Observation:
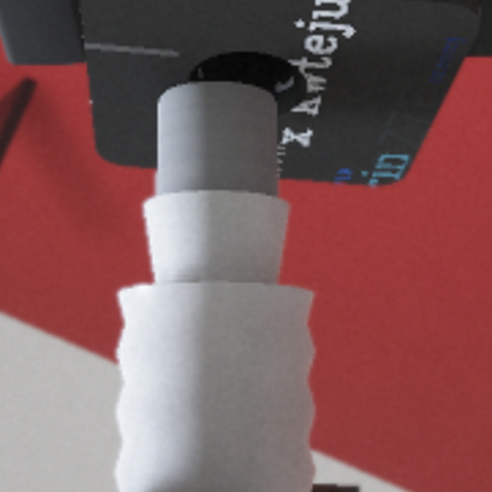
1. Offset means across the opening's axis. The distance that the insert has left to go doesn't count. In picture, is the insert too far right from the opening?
No
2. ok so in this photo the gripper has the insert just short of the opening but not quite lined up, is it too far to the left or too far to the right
too far to the left
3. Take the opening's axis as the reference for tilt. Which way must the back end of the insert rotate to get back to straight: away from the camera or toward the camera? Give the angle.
Toward the camera, 14°
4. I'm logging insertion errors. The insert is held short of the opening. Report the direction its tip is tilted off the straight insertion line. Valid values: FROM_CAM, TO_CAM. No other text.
TO_CAM
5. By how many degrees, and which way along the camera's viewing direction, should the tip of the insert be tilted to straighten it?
14° away from the camera
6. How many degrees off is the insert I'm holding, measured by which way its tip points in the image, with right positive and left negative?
-3°
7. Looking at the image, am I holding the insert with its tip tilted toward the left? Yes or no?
Yes
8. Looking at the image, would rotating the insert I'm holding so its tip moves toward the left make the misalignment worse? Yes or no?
Yes
